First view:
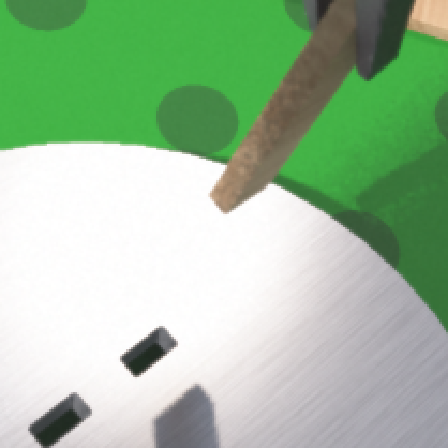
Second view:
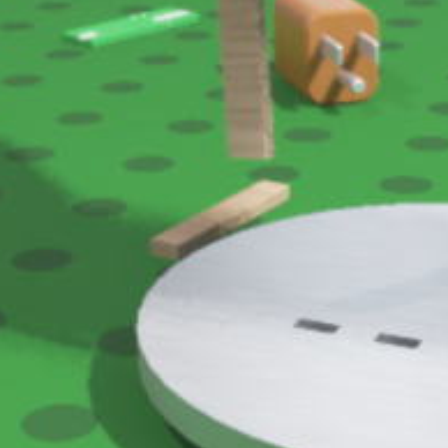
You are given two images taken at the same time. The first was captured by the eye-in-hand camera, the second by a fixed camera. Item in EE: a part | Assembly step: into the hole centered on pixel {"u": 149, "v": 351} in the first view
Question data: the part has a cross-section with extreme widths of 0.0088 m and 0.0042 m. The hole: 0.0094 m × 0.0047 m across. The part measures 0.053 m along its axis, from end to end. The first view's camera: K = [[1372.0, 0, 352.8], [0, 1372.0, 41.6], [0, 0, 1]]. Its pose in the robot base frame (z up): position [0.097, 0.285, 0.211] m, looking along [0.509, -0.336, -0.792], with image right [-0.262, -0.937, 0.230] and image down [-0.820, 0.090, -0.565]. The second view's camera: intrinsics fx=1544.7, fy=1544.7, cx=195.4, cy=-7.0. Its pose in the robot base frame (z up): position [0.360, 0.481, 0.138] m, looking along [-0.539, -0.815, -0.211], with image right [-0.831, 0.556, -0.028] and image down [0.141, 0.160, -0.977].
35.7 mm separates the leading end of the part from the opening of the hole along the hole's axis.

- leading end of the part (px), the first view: (237, 191)
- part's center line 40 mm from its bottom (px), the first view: (339, 43)
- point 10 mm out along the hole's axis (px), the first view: (156, 325)
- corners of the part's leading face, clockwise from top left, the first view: (206, 194), (250, 166), (268, 187), (224, 217)
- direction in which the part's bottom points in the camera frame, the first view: [-0.37, 0.54, 0.76]
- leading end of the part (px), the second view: (251, 156)
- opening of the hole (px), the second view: (316, 326)
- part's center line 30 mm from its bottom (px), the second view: (241, 10)
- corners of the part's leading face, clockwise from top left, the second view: (227, 158), (237, 154), (275, 155), (266, 159)
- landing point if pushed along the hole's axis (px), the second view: (255, 319)
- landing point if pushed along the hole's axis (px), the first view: (202, 294)

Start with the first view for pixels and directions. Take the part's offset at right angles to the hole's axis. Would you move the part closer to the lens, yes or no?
Yes

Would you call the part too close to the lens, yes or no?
No

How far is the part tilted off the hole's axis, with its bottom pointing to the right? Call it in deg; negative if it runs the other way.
-9

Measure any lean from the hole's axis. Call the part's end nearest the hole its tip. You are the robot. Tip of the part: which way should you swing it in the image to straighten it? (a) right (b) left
a
